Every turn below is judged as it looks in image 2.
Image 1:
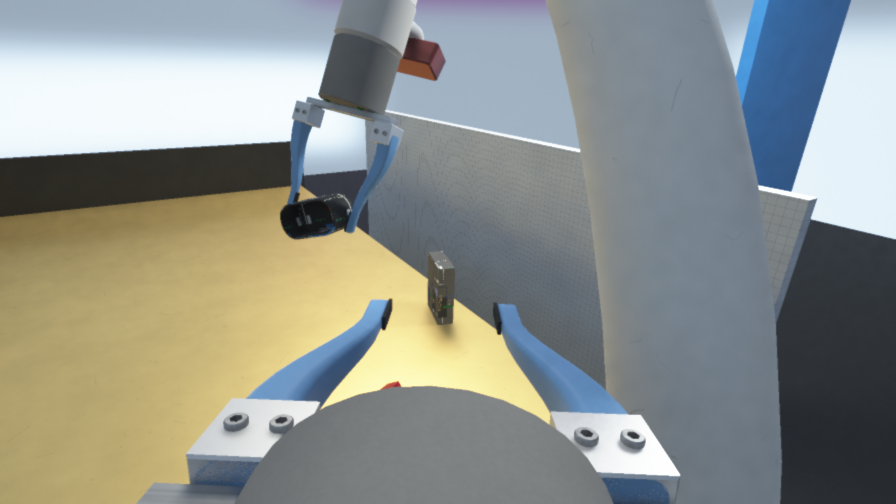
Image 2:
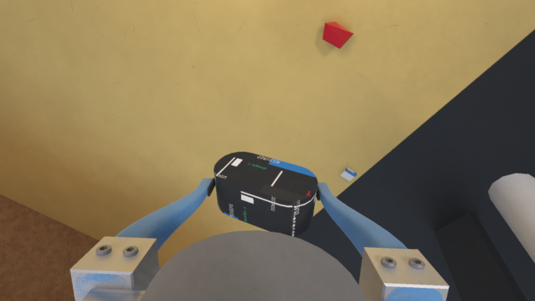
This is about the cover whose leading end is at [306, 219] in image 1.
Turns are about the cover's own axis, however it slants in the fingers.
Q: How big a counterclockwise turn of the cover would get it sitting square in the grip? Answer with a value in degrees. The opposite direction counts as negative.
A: 24
